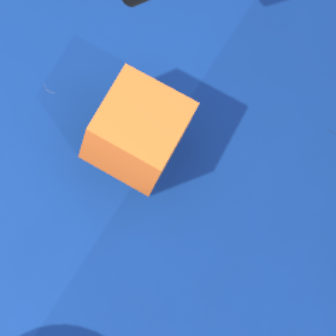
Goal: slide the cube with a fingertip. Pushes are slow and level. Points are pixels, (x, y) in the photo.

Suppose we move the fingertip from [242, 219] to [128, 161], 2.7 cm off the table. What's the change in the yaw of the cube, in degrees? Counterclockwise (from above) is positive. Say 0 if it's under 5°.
-30
